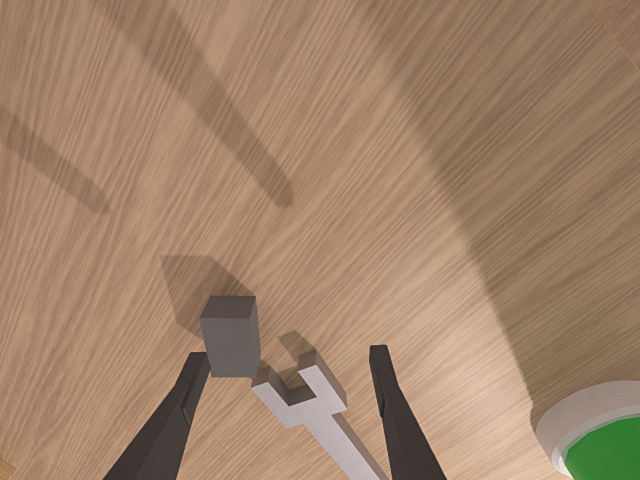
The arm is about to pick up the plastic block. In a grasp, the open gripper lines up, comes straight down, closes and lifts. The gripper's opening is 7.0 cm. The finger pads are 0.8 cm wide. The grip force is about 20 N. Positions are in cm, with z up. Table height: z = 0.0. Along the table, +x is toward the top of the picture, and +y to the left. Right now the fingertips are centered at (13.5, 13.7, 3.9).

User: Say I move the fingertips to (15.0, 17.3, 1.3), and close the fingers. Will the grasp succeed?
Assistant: No.
